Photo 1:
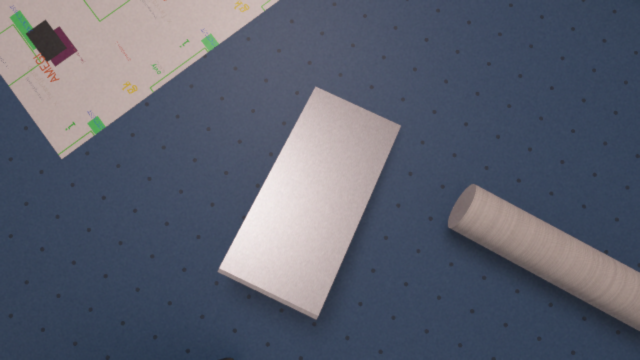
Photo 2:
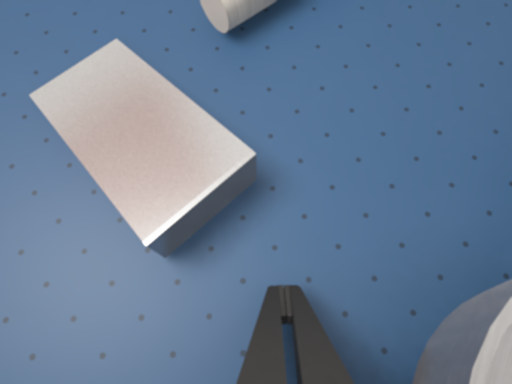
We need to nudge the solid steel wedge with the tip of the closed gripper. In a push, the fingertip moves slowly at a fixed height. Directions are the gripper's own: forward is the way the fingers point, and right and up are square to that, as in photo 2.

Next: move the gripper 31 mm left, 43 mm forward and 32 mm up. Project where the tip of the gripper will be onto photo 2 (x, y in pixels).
(212, 169)

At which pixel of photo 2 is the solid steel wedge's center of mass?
(151, 148)

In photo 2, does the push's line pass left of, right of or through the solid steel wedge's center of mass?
Right of it

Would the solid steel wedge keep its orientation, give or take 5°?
No
